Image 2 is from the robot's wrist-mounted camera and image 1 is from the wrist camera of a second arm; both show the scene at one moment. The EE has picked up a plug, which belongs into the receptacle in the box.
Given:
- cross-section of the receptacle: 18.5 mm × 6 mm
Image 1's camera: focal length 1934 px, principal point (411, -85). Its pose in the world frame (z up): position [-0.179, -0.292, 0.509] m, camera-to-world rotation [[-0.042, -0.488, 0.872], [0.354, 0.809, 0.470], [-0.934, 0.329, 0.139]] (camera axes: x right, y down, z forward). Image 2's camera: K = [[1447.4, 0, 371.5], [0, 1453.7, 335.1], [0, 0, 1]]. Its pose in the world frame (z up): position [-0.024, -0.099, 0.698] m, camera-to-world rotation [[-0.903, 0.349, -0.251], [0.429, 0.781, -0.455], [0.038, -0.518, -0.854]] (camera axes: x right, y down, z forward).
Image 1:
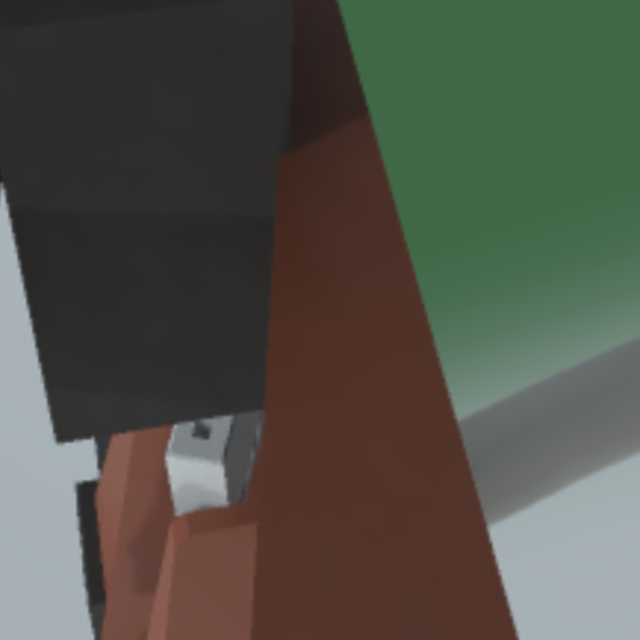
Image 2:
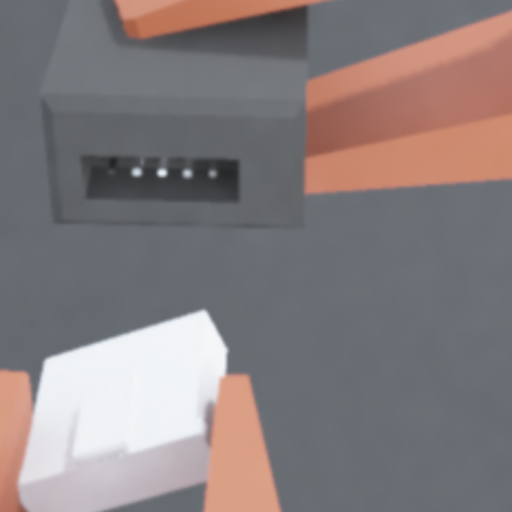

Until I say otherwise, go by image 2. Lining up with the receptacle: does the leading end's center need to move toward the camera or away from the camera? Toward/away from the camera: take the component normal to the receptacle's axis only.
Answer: toward
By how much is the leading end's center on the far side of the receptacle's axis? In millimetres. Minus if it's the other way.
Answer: 4.3
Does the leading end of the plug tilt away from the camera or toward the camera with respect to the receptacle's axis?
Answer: toward
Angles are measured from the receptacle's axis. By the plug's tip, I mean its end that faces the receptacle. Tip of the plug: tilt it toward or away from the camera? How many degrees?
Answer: Away, 2°
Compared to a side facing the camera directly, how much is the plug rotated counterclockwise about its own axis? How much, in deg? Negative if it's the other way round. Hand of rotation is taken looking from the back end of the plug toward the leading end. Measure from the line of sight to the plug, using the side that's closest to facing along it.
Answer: 31
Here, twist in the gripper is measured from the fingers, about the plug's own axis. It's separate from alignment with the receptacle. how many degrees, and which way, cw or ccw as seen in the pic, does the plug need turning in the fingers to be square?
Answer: 22° cw
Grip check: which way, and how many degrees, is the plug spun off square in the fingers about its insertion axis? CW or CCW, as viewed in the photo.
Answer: CCW 22°
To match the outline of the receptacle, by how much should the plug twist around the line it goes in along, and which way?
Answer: Clockwise, 22°.
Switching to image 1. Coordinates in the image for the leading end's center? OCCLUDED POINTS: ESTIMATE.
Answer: (217, 371)
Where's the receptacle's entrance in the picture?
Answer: (161, 238)
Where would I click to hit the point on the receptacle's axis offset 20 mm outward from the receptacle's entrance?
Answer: (170, 345)
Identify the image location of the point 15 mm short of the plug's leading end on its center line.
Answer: (225, 435)
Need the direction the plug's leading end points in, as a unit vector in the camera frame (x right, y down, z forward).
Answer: [0.03, -0.62, -0.78]
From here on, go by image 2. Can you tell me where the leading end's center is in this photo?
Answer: (136, 353)
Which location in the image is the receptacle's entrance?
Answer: (161, 179)
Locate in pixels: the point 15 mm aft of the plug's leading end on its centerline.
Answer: (122, 452)
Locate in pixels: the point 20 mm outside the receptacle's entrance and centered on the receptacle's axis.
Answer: (145, 276)
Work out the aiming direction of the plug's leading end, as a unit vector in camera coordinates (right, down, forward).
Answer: [-0.04, -0.63, 0.78]
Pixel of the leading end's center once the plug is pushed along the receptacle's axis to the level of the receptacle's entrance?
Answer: (159, 210)
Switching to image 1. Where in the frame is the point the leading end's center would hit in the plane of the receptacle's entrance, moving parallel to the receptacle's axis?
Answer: (212, 226)
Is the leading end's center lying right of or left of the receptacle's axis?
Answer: right
